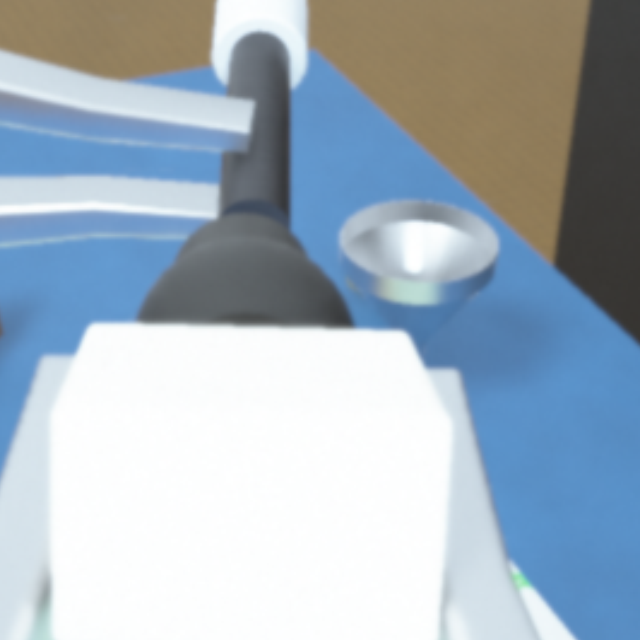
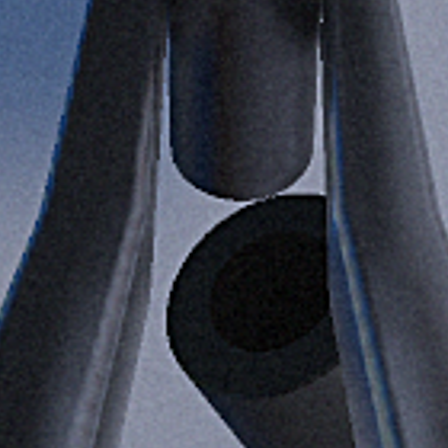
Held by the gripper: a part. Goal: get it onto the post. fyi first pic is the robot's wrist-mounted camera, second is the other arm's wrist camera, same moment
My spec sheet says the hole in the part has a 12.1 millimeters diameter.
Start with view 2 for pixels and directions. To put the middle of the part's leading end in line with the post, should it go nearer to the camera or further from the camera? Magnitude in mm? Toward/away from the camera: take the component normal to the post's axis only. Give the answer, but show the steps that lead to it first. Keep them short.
View 2: leading end at (272, 290), post at (242, 143)
View 1: leading end at (242, 284), post at (253, 231)
Let g be the gap along the axis, d the offset away from view 2's camera, and s the offset to the right in view 2
s ≈ 2.9 mm
In view 2 it looks 12.8 mm out along the axis: 0.63 g - 0.77 d + 0.01 s = 12.8
In view 1 it looks -1.2 mm across the axis (right is positive): 1.0 d - 0.02 s = -1.2
Solving: g = 18.9 mm, d = -1.1 mm
Answer: 1.1 mm further
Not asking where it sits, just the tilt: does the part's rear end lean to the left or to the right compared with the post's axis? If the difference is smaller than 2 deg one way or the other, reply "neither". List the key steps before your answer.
Leading end at (272, 290)
10 mm back along its center line: (312, 347)
If it were straight, that would be at (270, 354)
The difference has a component of 42.0 px to the right
At about 10.93 px/mm, that's 42.0 / 10.93 = 3.8 mm
Its rear end leans asin(3.8 / 10) = 22° that way, so its leading end points to the left
Answer: Right
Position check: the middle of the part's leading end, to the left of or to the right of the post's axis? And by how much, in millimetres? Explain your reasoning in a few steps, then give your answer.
Leading end at (272, 290), post at (242, 143)
Gap along the axis ≈ 18.6 mm
Pushed straight on, it lands at (277, 155)
Its miss has a component of 35.3 px to the right
Scale that way ≈ 12.3 px/mm
Offset = 35.3 / 12.3 = 2.9 mm
Answer: 2.9 mm right
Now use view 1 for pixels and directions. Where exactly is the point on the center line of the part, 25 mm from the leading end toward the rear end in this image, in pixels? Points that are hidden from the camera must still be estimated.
(243, 326)
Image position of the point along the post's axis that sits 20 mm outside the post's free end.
(250, 306)
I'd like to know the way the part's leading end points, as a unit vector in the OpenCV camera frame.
[-0.05, -0.24, 0.97]
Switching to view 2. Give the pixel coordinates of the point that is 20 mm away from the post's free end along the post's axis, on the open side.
(240, 287)
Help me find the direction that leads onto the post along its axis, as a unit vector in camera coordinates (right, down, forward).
[0.03, -0.73, -0.68]
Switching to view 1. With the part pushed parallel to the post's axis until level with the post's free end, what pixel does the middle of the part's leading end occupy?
(246, 215)
